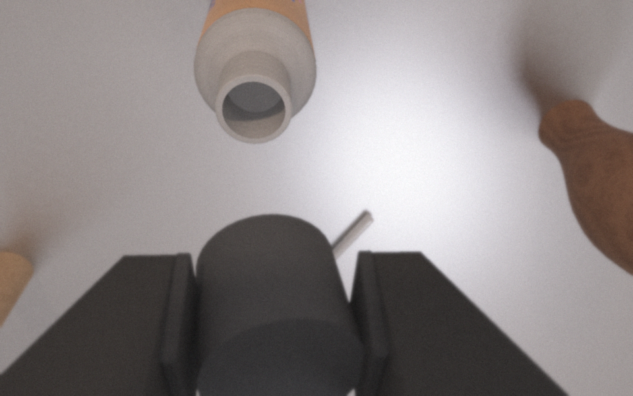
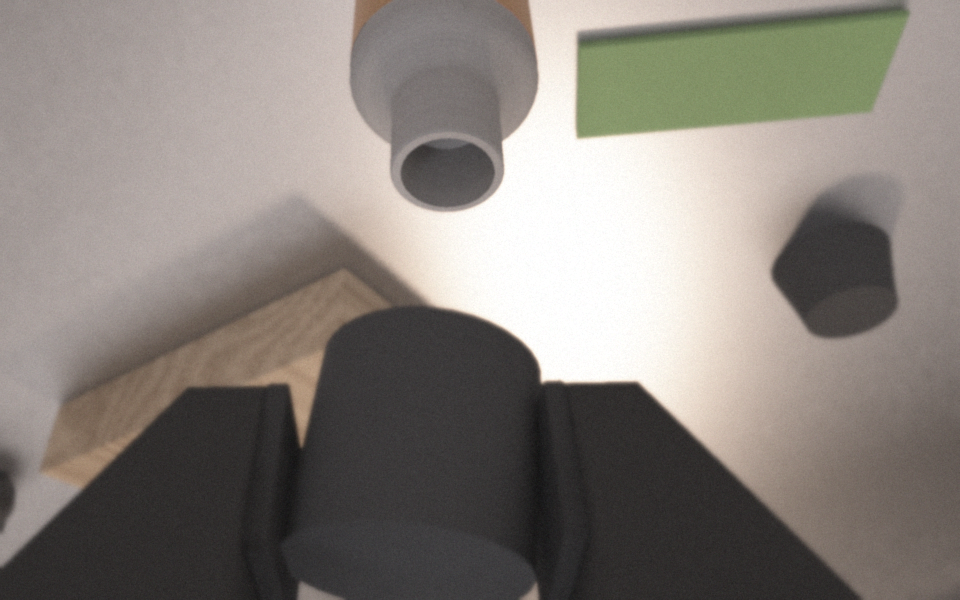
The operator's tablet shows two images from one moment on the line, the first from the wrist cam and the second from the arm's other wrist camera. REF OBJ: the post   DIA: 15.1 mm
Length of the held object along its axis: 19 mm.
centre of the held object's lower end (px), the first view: [265, 267]
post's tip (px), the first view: [253, 111]
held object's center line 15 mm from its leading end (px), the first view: [279, 347]
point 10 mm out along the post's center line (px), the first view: [252, 136]
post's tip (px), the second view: [447, 174]
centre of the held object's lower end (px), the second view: [433, 369]
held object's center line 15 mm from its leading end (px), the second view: [413, 520]
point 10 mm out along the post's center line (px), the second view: [449, 231]
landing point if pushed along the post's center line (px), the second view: [430, 124]
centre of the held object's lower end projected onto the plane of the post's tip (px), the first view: [266, 147]
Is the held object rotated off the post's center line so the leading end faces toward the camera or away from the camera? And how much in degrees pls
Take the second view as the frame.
0°
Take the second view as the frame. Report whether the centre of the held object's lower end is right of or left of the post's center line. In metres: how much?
left, 0.002 m
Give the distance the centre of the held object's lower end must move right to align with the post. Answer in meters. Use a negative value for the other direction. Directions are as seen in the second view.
0.002
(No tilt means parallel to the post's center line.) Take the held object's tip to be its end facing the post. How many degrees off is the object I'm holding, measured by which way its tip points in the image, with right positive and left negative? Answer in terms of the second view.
7°
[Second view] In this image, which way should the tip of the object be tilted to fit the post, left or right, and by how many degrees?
Left, 7 degrees
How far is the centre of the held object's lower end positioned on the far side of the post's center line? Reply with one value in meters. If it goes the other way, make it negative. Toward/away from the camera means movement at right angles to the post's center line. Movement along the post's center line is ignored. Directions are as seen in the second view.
-0.008
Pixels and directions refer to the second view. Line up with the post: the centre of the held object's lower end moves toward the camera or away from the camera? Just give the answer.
away
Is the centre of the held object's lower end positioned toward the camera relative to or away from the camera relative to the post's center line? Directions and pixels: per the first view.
away
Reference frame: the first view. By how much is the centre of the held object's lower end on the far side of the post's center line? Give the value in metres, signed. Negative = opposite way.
0.008
